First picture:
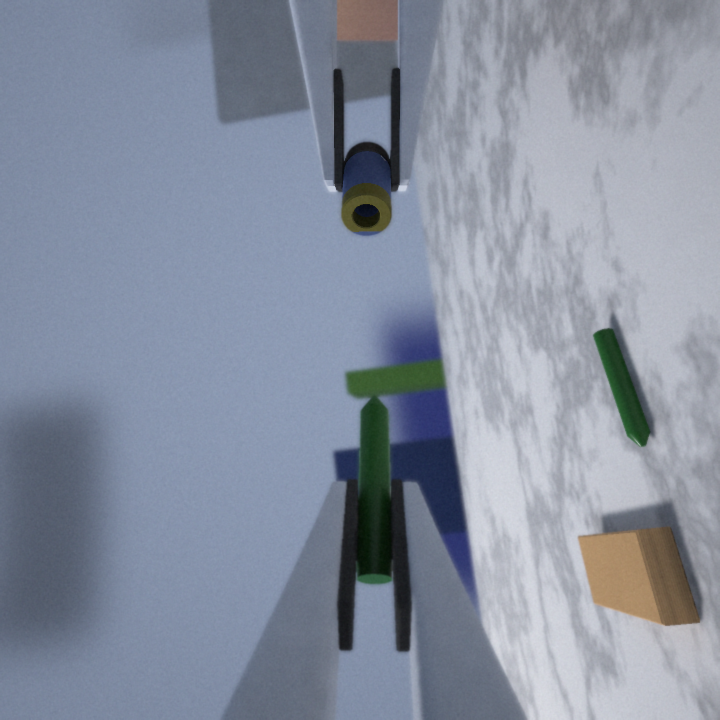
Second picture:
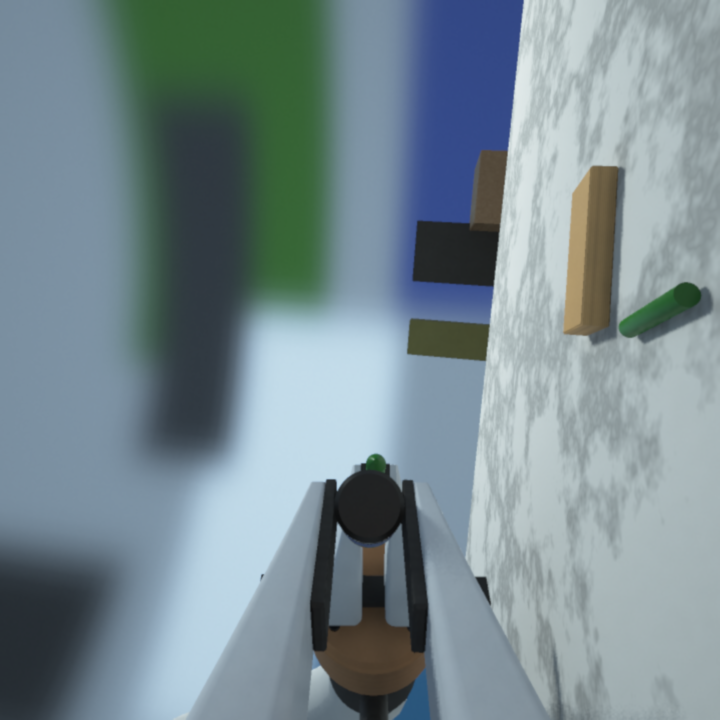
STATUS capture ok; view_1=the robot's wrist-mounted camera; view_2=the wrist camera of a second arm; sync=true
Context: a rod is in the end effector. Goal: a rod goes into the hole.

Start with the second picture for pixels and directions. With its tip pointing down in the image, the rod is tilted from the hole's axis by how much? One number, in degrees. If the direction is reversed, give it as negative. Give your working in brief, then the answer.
Tip at (376, 461)
10 mm back along its center line: (375, 467)
If it were straight, that would be at (375, 467)
The difference has a component of 0.0 px up in the image
At about 3.16 px/mm, that's 0.0 / 3.16 = 0.0 mm
Its tail end leans asin(0.0 / 10) = 0° that way
Answer: 0

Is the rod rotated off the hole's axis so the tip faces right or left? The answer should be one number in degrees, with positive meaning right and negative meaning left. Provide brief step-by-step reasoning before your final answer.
Tip at (376, 461)
10 mm back along its center line: (375, 467)
If it were straight, that would be at (375, 467)
The difference has a component of 0.0 px right
At about 3.14 px/mm, that's 0.0 / 3.14 = 0.0 mm
Its tail end leans asin(0.0 / 10) = 0° that way
Answer: 0

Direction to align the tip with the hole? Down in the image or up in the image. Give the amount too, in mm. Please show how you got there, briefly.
Tip at (376, 461), hole at (369, 517)
Gap along the axis ≈ 38.3 mm
Pushed straight in, it lands at (378, 428)
Its miss has a component of 89.1 px up in the image
Scale that way ≈ 4.55 px/mm
Offset = 89.1 / 4.55 = 19.6 mm
Answer: Down, 19.6 mm

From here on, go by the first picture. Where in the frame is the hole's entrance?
(366, 216)

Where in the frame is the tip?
(374, 397)

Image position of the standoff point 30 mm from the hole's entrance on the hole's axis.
(364, 306)

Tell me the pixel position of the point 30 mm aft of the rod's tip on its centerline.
(374, 536)

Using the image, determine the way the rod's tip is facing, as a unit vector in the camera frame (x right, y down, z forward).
[0.02, -0.77, 0.63]

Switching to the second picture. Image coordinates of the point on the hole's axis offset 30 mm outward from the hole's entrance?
(369, 528)

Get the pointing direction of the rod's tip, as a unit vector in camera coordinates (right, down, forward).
[-0.01, -0.39, -0.92]

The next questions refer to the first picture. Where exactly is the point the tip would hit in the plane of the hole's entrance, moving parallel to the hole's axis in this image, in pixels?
(374, 278)

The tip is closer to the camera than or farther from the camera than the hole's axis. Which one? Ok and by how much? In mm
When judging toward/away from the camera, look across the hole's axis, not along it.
Farther, 19.6 mm
